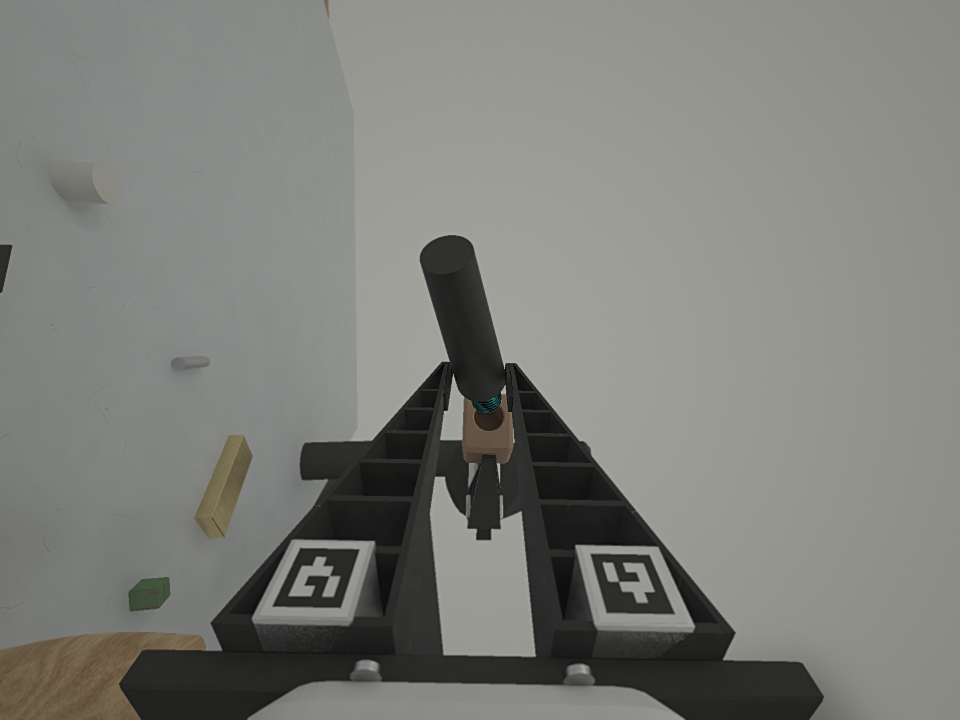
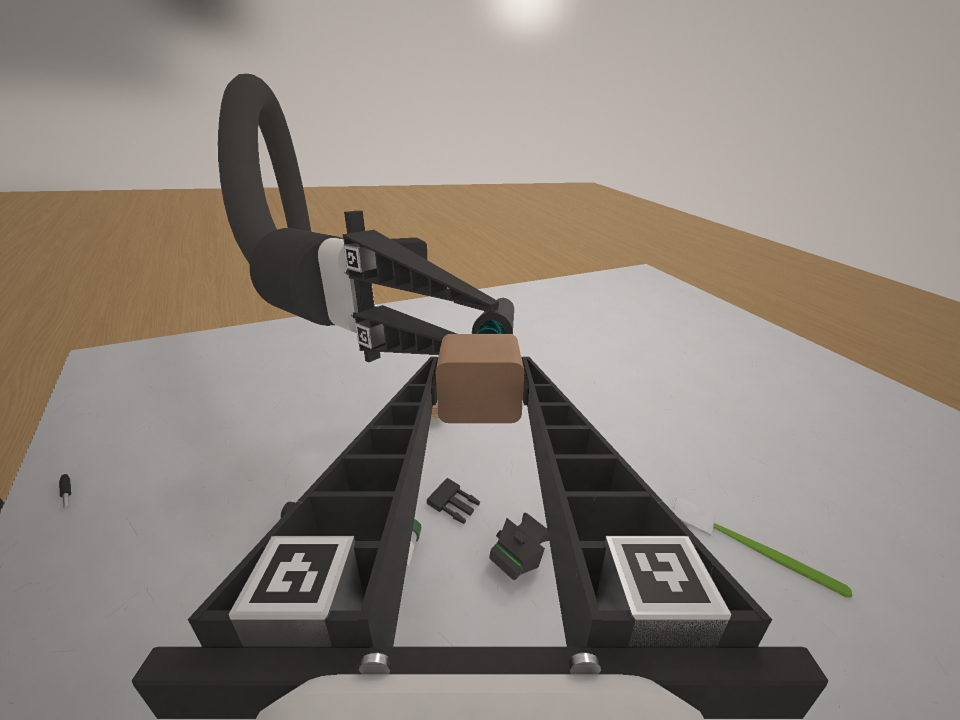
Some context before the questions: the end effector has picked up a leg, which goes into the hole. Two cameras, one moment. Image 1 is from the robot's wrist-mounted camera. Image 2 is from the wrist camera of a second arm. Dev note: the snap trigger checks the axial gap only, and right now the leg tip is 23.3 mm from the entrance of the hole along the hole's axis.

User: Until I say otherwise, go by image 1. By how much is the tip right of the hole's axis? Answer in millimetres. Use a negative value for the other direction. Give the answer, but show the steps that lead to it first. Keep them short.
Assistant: Tip at (486, 399), hole at (488, 416)
Gap along the axis ≈ 23.3 mm
Pushed straight in, it lands at (485, 413)
Its miss has a component of 3.3 px left
Scale that way ≈ 1.76 px/mm
Offset = 3.3 / 1.76 = 1.9 mm
So: -1.9
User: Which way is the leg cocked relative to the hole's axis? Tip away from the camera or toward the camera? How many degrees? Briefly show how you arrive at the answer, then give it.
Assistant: Tip at (486, 399)
50 mm back along its center line: (471, 343)
If it were straight, that would be at (490, 357)
The difference has a component of 13.4 px away from the camera
At about 2.19 px/mm, that's 13.4 / 2.19 = 6.1 mm
Its tail end leans asin(6.1 / 50) = 7° that way, so its tip points toward the camera
So: toward, 7 degrees
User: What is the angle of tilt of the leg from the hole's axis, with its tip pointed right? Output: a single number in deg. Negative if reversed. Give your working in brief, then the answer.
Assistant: Tip at (486, 399)
50 mm back along its center line: (471, 343)
If it were straight, that would be at (490, 357)
The difference has a component of 20.3 px left
At about 2.45 px/mm, that's 20.3 / 2.45 = 8.3 mm
Its tail end leans asin(8.3 / 50) = 10° that way, so its tip points right
So: 10
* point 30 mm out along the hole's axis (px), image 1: (490, 397)
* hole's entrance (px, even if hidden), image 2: (486, 358)
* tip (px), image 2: (487, 342)
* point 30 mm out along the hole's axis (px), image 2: (485, 334)
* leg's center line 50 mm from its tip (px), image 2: (496, 322)
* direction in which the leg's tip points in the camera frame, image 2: [-0.13, 0.30, -0.95]
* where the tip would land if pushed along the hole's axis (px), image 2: (488, 362)
